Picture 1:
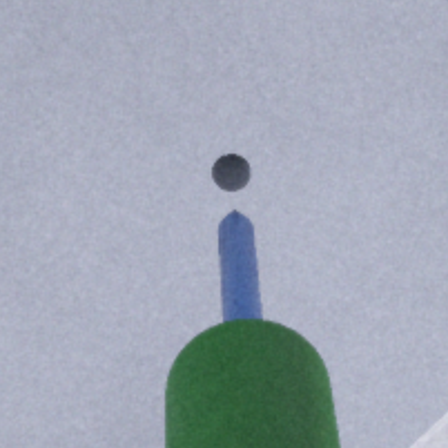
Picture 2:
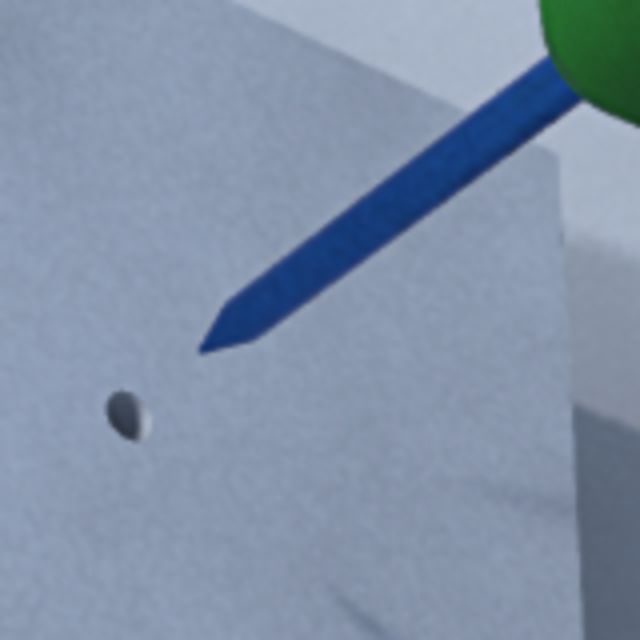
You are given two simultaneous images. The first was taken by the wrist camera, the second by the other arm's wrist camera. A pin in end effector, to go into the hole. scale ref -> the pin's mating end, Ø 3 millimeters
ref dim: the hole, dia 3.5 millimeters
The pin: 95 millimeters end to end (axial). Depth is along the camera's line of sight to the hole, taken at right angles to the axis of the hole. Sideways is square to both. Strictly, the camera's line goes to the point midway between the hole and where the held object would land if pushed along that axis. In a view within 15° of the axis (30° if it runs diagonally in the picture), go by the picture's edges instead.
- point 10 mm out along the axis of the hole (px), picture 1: [230, 212]
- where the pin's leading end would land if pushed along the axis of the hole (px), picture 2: [121, 410]
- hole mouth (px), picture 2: [129, 415]
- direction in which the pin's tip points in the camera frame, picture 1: [-0.06, -0.41, 0.91]

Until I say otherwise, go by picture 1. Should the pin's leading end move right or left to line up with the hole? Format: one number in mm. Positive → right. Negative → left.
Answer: -0.3

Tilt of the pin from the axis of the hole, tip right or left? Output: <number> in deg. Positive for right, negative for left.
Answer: -2

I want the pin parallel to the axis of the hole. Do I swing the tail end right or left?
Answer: left
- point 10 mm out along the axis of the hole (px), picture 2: [222, 346]
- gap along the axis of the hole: 8.5 mm
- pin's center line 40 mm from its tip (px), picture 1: [249, 414]
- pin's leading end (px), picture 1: [234, 212]
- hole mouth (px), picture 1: [231, 172]
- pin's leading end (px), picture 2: [200, 351]
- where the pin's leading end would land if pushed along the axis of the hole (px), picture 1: [234, 178]

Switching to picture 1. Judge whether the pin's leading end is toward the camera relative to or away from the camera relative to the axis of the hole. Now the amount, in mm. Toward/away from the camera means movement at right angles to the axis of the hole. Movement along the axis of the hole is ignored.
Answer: away, 0.5 mm

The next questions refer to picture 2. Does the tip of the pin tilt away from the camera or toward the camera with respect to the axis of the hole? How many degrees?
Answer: away, 2 degrees

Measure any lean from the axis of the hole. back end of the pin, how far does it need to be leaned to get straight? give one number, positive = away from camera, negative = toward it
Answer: +2°
